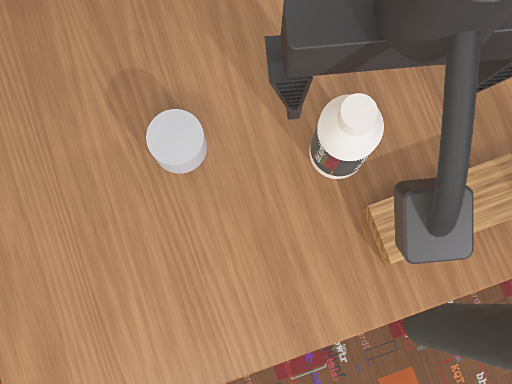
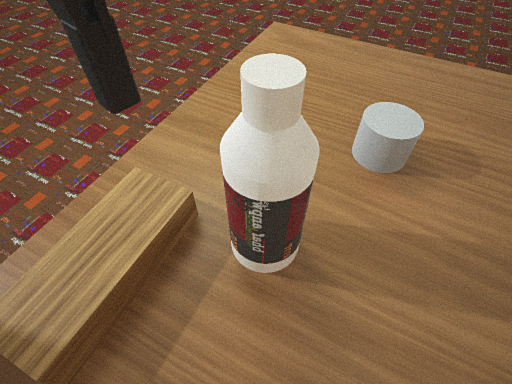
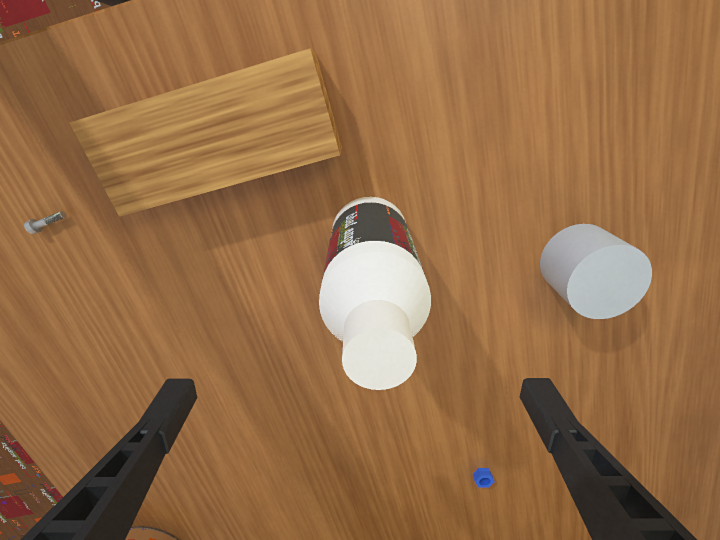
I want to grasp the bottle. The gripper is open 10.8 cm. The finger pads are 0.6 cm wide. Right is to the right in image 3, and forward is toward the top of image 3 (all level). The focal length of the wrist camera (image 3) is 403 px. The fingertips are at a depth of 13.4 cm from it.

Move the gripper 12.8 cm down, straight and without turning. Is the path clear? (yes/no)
yes
